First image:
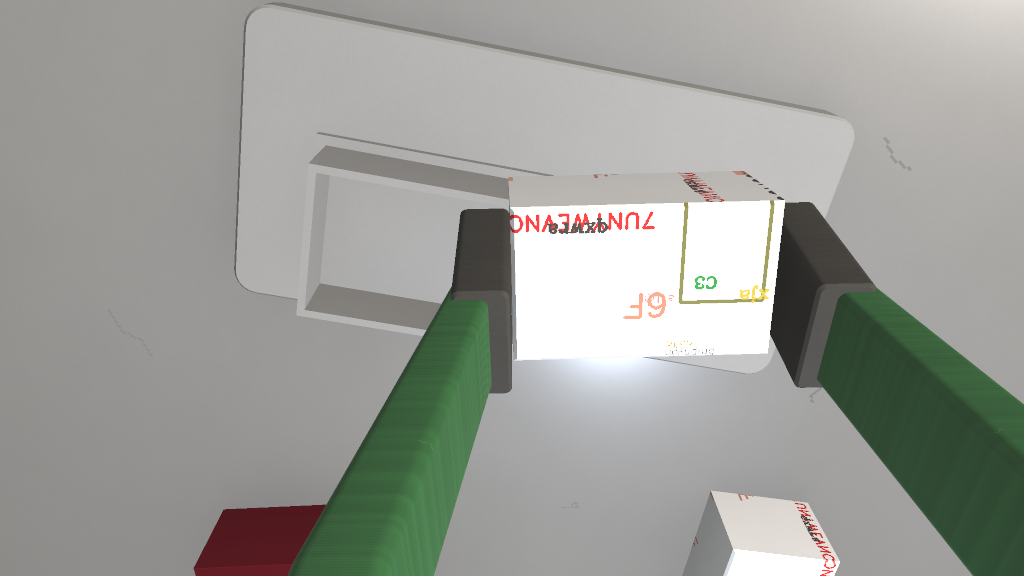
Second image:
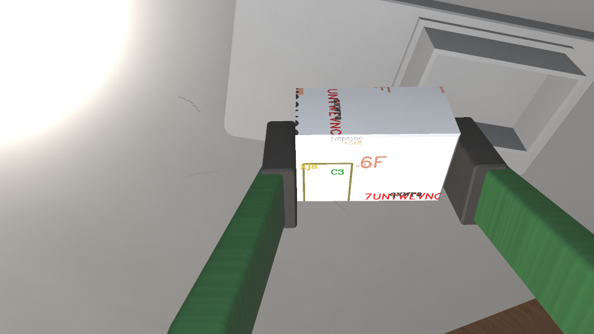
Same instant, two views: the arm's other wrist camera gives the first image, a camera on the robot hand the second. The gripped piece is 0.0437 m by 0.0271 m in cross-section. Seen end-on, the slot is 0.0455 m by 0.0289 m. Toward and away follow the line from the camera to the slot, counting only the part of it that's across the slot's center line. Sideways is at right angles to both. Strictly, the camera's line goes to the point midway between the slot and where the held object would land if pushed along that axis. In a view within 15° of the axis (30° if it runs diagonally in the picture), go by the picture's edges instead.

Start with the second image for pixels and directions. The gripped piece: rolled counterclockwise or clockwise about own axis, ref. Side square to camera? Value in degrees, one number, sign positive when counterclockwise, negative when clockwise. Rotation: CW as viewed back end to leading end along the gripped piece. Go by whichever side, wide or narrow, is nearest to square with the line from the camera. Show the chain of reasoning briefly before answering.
Across its leading end, its midline runs from x=298, y=121 to x=430, y=120
Square to the camera, that would run from x=300, y=132 to x=432, y=109
So it's rolled about 12° clockwise
=> -12
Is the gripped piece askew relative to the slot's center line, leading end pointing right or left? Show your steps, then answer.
Leading end at x=364, y=121
20 mm back along its center line: x=371, y=164
If it were straight, that would be at x=372, y=162
The difference has a component of 2.1 px left
At about 3.46 px/mm, that's 2.1 / 3.46 = 0.6 mm
Its back end leans asin(0.6 / 20) = 2° that way, so its leading end points right
=> Right
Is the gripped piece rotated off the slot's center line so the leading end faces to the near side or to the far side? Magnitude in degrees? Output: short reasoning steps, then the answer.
Leading end at x=364, y=121
20 mm back along its center line: x=371, y=164
If it were straight, that would be at x=372, y=162
The difference has a component of 2.0 px to the far side
At about 2.58 px/mm, that's 2.0 / 2.58 = 0.8 mm
Its back end leans asin(0.8 / 20) = 2° that way, so its leading end points to the near side
=> Near side, 2°
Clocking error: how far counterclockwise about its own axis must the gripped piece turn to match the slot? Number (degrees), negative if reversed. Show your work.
Across its leading end, its midline runs from x=298, y=121 to x=430, y=120
Matched to the slot, that would run from x=300, y=111 to x=426, y=131
So it's rolled about 12° counterclockwise
=> -12
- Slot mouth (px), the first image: x=426, y=264
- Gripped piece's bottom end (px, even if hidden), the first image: x=623, y=242
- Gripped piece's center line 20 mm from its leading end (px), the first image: x=641, y=278
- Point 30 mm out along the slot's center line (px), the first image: x=407, y=335
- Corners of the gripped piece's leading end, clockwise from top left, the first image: x=511, y=179, x=739, y=173, x=727, y=301, x=514, y=307
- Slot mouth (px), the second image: x=486, y=107
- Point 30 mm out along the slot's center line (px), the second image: x=523, y=171
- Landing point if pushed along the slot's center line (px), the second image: x=364, y=119
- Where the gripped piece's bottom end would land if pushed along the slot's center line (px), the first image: x=622, y=240
